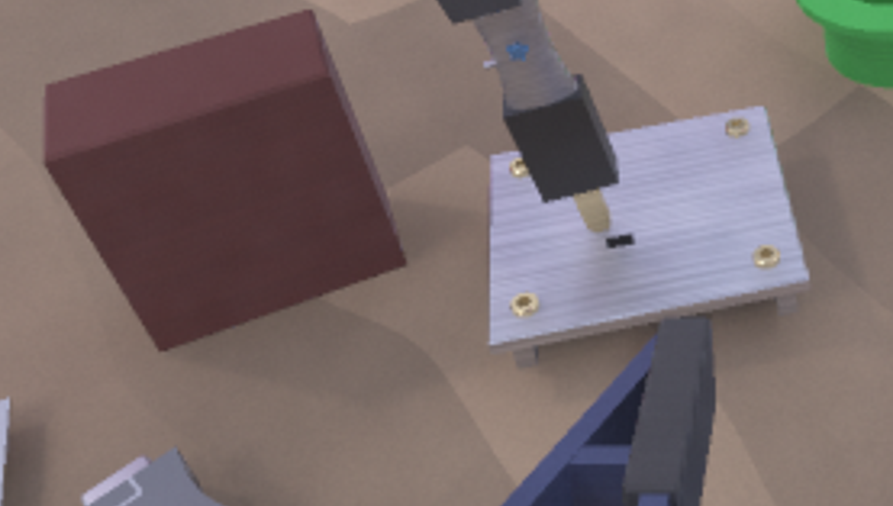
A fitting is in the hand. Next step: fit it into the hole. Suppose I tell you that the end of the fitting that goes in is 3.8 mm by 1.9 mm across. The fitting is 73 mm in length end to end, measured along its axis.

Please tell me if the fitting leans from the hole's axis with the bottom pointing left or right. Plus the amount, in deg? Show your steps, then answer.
Bottom at [602, 229]
30 mm back along its center line: [537, 83]
If it were straight, that would be at [562, 76]
The difference has a component of 25.9 px left
At about 7.35 px/mm, that's 25.9 / 7.35 = 3.5 mm
Its tail end leans asin(3.5 / 30) = 7° that way, so its bottom points right
Answer: 7° right
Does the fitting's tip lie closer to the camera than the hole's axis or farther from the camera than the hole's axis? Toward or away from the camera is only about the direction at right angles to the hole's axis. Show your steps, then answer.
Bottom at [602, 229], hole at [620, 241]
Gap along the axis ≈ 0.3 mm
Pushed straight in, it lands at [602, 230]
Its miss has a component of 14.9 px farther from the camera
Scale that way ≈ 4.45 px/mm
Offset = 14.9 / 4.45 = 3.3 mm
Answer: Farther
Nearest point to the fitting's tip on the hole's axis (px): [619, 239]
